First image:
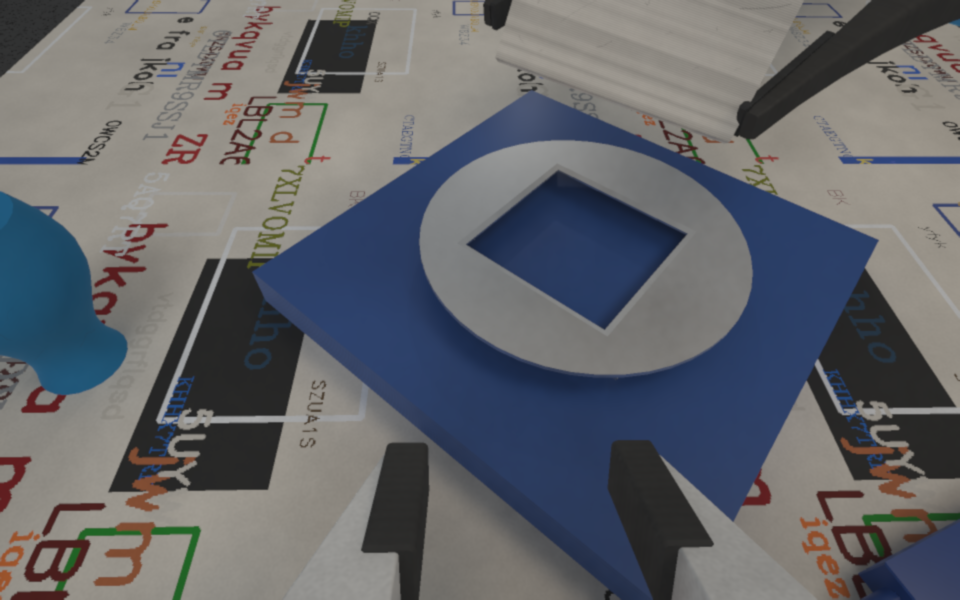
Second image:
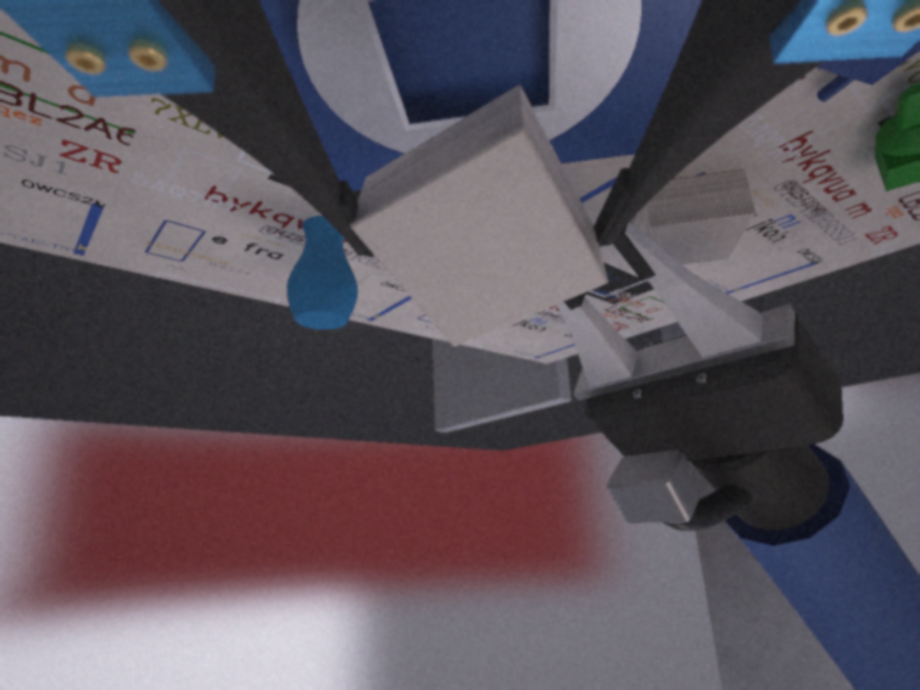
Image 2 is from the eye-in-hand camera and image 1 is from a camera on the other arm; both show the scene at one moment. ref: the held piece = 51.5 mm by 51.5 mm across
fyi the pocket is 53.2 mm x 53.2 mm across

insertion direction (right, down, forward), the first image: [-0.01, 0.63, 0.77]
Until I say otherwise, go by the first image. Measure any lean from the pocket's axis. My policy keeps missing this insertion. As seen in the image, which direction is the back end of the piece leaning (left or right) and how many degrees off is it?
Right, 10 degrees
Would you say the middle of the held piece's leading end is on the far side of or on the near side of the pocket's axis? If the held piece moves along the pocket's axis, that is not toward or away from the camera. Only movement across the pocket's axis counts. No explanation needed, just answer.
near side
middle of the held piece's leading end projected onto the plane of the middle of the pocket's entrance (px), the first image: (576, 244)
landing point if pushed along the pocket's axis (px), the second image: (474, 68)
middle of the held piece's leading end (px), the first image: (609, 96)
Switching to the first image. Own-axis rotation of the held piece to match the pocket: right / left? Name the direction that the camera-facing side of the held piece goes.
left
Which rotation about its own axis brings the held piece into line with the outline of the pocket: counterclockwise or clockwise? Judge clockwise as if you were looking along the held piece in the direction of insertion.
clockwise
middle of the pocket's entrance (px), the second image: (469, 61)
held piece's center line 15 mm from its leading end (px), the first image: (634, 32)
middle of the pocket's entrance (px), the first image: (578, 237)
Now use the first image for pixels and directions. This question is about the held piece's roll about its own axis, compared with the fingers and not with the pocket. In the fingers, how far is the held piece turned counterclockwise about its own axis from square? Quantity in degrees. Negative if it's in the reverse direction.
29
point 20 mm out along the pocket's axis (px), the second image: (472, 110)
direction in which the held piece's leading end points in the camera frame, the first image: [-0.30, 0.84, 0.45]
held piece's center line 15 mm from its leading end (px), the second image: (483, 230)
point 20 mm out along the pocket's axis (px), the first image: (589, 189)
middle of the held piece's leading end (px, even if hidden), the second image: (484, 203)
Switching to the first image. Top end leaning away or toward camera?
away
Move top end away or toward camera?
toward
